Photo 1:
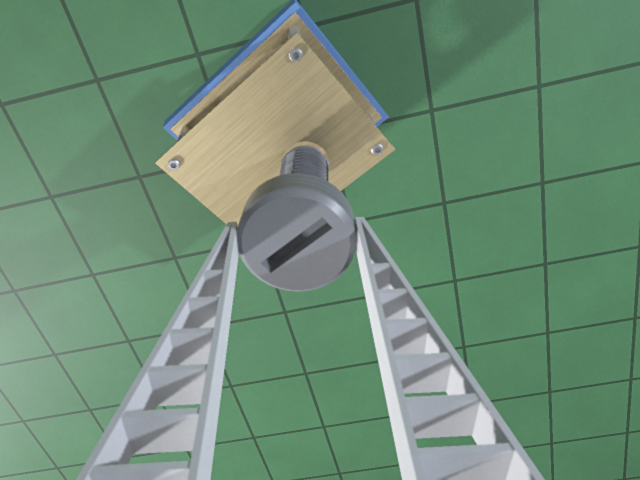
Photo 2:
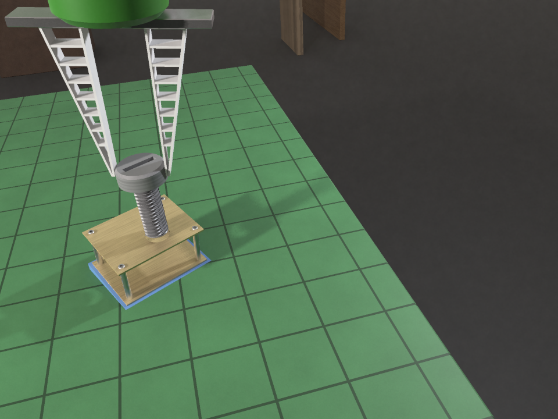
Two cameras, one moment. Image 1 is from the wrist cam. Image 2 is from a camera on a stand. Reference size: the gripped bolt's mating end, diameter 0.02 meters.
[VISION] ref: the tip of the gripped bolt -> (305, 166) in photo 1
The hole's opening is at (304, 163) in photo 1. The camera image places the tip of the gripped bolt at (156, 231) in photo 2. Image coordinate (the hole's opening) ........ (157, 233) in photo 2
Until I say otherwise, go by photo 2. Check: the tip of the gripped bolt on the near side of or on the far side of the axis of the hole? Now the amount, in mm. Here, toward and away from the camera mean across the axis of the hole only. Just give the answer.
Far side, 0.1 mm
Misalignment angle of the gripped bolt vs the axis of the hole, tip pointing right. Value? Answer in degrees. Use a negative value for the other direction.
3.2
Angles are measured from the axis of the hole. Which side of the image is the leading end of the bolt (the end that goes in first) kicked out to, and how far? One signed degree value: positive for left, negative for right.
-3.2°
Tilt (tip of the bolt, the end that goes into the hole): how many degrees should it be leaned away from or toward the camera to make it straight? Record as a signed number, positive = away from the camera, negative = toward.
5.2°
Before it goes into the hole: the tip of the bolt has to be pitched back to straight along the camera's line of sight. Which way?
Away from the lens
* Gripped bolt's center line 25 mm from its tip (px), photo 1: (302, 191)
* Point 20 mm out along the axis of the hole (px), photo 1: (306, 186)
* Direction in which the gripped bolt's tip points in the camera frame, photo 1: [0.02, -0.50, 0.86]
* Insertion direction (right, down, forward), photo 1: [-0.06, -0.56, 0.82]
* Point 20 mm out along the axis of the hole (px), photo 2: (154, 215)
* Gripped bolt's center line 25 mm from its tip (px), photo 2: (150, 206)
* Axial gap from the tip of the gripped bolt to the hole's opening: 2.9 mm
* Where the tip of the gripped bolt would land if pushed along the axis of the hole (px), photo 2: (157, 233)
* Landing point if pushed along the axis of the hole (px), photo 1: (304, 163)
